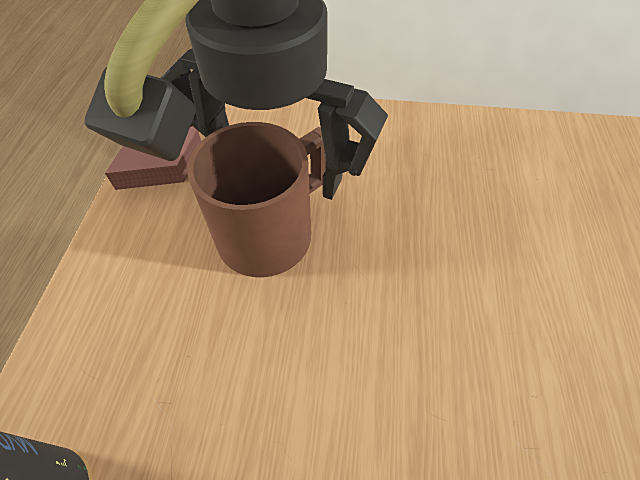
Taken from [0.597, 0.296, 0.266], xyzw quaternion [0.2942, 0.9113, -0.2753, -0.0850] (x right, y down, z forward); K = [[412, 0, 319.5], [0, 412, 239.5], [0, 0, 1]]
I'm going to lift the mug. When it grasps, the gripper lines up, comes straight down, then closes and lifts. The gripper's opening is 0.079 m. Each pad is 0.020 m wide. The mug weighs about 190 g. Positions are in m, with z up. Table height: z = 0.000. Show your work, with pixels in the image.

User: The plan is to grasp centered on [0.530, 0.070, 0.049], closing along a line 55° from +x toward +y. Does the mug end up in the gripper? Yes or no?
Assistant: Open fingertips: [222, 115] and [210, 192]
Their height above the table: 0.049 m
Way in: a finger hits the mug at [189, 160].
Answer: No
